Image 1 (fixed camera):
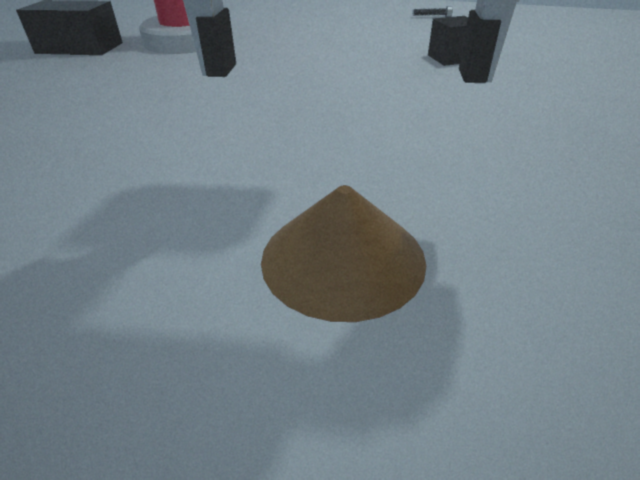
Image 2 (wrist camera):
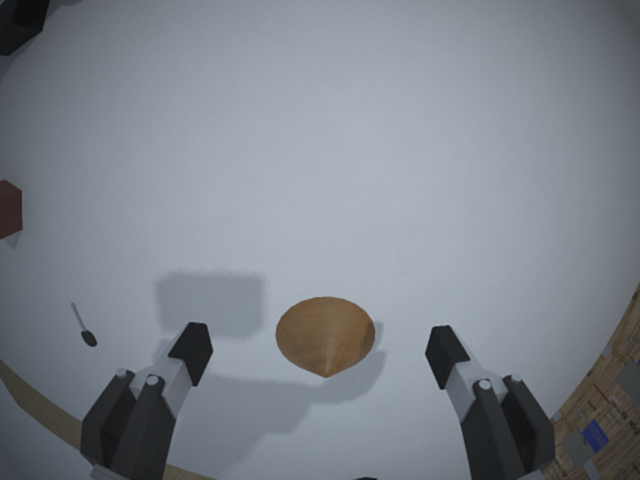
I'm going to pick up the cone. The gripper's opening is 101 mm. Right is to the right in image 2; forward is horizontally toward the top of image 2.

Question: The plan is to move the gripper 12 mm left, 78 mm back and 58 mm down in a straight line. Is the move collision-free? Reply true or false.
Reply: true
